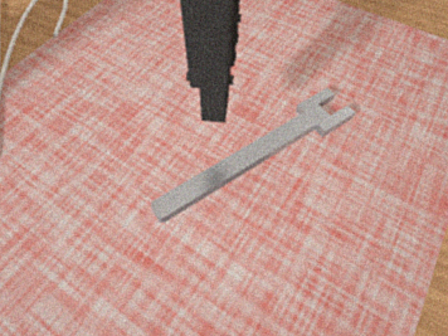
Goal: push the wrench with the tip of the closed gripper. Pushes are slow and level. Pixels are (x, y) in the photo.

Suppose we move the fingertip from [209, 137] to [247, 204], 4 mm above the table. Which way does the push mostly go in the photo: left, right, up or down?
down

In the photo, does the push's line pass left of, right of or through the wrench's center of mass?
Left of it

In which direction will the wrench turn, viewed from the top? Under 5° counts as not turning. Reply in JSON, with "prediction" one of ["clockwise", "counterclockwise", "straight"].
{"prediction": "counterclockwise"}
